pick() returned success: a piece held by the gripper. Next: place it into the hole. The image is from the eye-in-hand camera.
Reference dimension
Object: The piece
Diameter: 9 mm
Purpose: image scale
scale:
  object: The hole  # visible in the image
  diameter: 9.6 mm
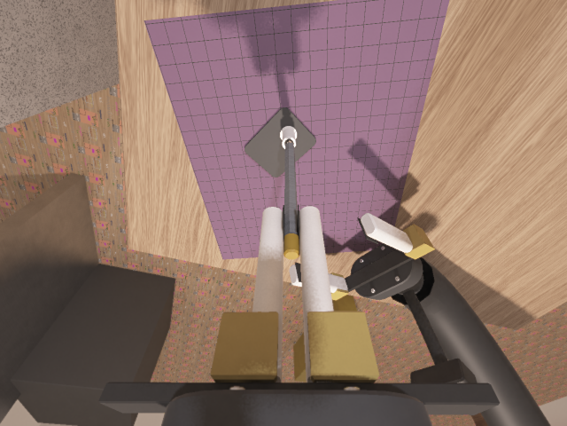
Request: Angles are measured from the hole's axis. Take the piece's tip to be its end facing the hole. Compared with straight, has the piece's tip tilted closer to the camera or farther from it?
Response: Closer to the camera.
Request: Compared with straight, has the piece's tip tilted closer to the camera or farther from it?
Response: Closer to the camera.
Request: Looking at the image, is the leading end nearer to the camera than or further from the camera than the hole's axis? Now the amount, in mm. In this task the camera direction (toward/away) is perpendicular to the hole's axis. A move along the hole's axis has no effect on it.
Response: 3.4 mm nearer
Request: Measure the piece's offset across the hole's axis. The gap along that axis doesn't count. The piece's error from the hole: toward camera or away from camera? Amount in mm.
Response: Toward camera, 3.4 mm.
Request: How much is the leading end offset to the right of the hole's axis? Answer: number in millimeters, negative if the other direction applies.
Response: +0.8
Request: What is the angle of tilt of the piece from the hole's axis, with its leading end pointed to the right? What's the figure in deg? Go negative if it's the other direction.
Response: +1
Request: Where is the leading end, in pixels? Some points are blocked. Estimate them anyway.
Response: [289, 140]
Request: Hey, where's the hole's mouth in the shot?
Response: [289, 143]
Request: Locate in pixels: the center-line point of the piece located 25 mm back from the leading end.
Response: [289, 154]
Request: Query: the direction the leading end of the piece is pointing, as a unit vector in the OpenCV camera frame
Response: [0.01, -0.67, 0.74]
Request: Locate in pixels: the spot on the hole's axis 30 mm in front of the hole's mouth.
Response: [289, 157]
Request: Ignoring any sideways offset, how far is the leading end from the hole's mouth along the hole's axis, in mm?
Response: Unclear at this size: probably 0 to 10 mm. A closer look would settle it.
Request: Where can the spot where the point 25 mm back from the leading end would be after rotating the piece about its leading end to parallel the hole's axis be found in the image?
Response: [290, 151]
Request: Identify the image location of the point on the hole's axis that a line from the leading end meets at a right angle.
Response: [289, 144]
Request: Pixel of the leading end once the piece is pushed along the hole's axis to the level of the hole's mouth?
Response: [289, 140]
